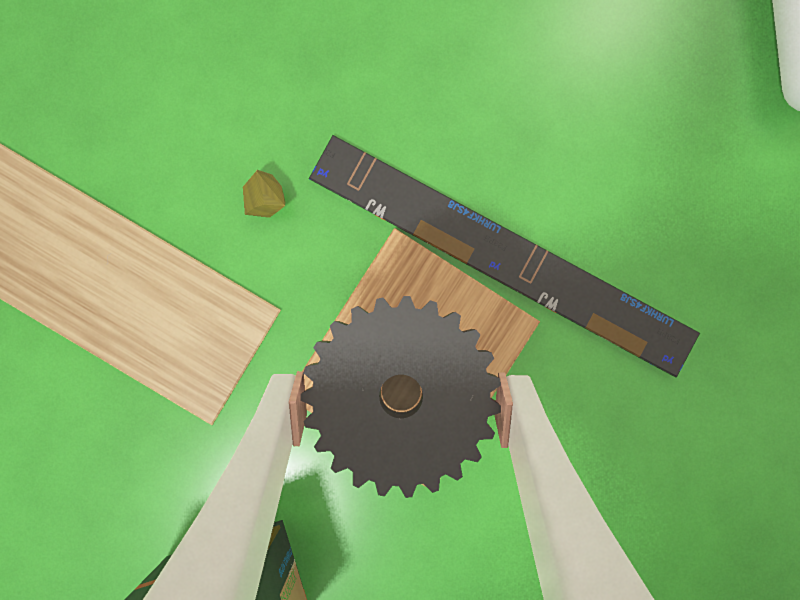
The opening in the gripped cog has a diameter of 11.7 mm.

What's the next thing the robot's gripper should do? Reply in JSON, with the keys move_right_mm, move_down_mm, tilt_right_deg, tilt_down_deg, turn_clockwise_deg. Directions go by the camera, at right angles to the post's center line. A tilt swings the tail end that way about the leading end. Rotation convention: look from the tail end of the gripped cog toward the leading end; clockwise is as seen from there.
{"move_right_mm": 0.0, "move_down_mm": 0.2, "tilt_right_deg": 0, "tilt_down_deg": 0, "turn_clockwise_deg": 0}
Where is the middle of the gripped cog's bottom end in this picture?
(401, 391)
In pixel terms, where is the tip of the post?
(401, 390)
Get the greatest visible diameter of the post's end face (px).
39 px
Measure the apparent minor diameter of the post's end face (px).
39 px
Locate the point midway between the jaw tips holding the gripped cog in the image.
(400, 393)
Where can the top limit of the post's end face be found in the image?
(401, 371)
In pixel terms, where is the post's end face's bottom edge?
(401, 410)
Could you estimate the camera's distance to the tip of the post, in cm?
17.7 cm
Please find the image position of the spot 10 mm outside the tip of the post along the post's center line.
(401, 395)
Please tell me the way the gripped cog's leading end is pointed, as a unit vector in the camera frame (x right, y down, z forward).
[0.01, 0.03, 1.00]
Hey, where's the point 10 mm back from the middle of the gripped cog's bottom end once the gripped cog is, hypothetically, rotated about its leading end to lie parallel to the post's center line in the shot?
(401, 396)
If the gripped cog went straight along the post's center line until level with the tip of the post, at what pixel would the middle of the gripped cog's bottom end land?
(401, 390)
